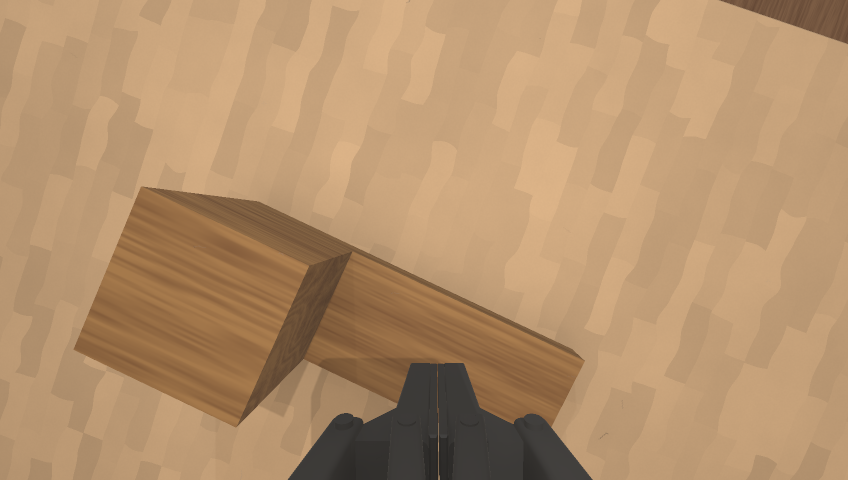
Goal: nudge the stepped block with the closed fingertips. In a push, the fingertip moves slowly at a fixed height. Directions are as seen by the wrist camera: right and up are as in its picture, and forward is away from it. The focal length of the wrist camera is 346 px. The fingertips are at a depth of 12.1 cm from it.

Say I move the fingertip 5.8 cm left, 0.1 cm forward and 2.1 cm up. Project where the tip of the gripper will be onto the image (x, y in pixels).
(271, 333)

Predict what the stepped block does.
It slides along with almost no turn.

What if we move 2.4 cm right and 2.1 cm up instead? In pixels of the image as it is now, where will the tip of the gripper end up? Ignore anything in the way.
(506, 335)

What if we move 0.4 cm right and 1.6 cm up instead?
(448, 349)

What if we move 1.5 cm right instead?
(479, 395)
